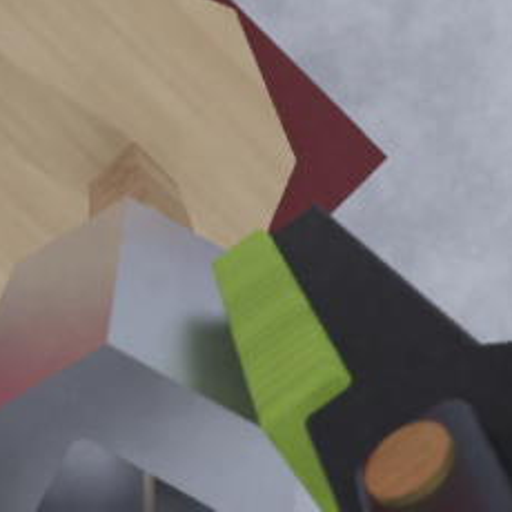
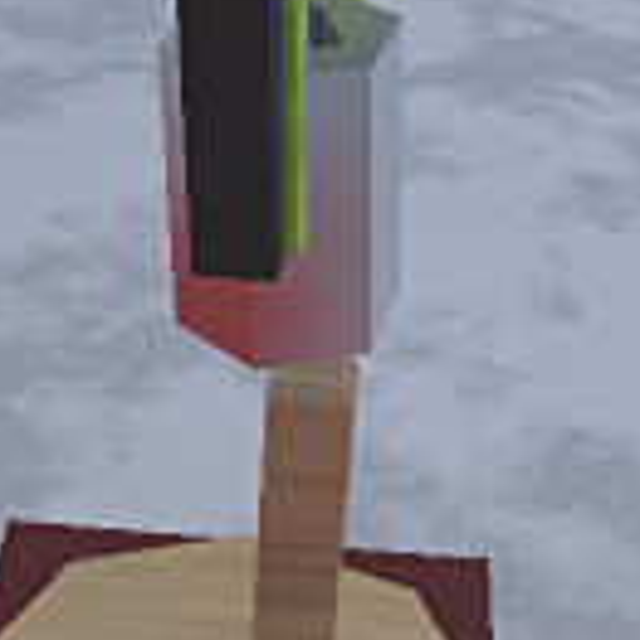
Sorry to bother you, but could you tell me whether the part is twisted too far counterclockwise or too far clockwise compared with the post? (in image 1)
Counterclockwise
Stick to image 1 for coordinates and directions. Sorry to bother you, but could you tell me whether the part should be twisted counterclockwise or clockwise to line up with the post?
Clockwise
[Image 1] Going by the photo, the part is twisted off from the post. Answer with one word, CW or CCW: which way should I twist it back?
CW
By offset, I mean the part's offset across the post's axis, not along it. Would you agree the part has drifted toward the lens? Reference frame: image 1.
Yes
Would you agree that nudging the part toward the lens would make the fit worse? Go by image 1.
Yes
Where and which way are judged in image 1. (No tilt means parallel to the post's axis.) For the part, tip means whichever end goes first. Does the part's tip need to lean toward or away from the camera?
It needs to lean toward the camera.
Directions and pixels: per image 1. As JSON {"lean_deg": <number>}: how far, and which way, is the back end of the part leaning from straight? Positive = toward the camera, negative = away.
{"lean_deg": 2}
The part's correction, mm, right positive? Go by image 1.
3 mm
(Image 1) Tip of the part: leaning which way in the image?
Right
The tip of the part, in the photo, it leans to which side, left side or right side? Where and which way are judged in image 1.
right
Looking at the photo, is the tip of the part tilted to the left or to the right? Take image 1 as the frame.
To the right.
